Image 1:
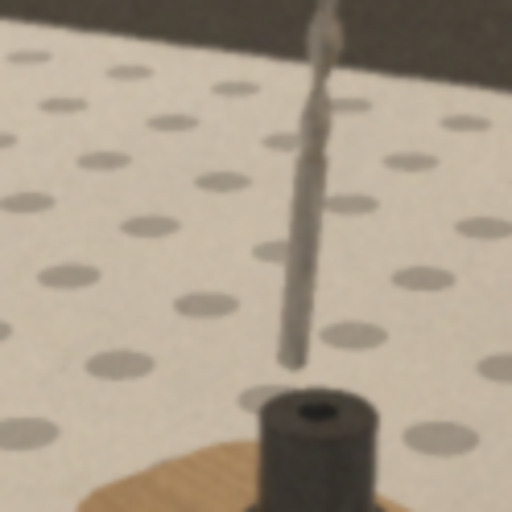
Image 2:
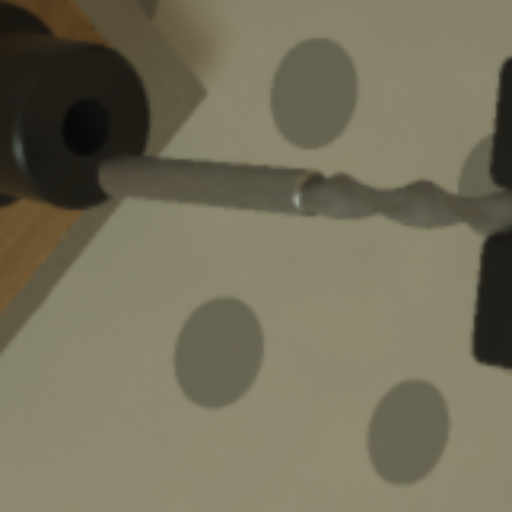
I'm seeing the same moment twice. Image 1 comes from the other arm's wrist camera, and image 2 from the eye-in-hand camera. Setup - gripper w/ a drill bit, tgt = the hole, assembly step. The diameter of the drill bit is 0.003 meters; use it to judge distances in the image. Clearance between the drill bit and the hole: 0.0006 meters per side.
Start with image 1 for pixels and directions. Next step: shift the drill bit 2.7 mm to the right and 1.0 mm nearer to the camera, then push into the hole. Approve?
Not yet. Tilt the drill bit's back end 4.5° to the left, pivoting on its leading end. Then make that move, and guide it straight in.
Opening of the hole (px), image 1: (318, 411)
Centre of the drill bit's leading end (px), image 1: (291, 364)
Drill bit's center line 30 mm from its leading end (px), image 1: (321, 66)
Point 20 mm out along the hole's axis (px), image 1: (322, 221)
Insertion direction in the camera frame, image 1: [0.02, 0.84, 0.54]
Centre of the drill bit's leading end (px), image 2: (113, 174)
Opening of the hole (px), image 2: (86, 127)
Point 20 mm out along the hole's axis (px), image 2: (261, 164)
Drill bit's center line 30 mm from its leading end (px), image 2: (402, 201)
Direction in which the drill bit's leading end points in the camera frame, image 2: [-0.52, -0.05, 0.85]
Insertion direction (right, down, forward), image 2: [-0.52, -0.13, 0.85]
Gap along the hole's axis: 4.6 mm
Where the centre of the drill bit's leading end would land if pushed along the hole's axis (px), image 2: (75, 165)
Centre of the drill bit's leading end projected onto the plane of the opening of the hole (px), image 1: (291, 407)
